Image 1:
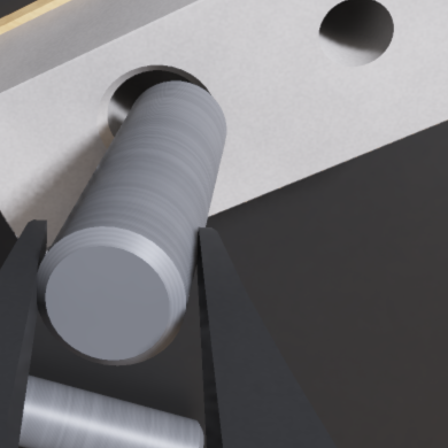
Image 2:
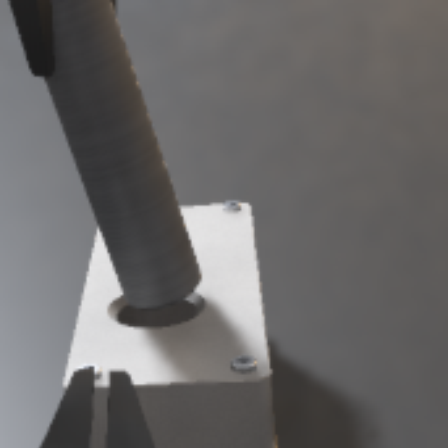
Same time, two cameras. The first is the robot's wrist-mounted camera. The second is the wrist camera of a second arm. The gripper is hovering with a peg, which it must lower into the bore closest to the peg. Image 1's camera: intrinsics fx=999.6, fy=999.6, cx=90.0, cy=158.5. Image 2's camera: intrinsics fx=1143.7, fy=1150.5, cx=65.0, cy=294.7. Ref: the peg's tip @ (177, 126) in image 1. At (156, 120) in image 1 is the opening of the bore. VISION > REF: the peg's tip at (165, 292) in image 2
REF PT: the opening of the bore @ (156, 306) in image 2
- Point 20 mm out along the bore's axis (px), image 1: (157, 169)
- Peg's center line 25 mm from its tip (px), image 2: (133, 201)
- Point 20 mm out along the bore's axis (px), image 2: (149, 229)
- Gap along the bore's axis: 0.19 cm
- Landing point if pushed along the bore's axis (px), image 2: (166, 300)
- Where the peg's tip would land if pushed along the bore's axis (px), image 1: (177, 122)

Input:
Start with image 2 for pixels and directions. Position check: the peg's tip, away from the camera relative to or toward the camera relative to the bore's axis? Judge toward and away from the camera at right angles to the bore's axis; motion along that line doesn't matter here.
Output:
Away

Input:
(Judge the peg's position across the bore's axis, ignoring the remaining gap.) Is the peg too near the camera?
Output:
No

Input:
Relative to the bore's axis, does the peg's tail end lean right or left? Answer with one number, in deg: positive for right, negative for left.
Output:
-12.8

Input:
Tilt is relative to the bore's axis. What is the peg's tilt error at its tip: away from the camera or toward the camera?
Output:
The tip is off by 2.1° away from the camera.

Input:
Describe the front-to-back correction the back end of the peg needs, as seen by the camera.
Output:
Leaning away from the camera

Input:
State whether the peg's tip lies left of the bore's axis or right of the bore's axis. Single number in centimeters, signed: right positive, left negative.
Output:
+0.25

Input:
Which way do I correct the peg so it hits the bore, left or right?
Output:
left
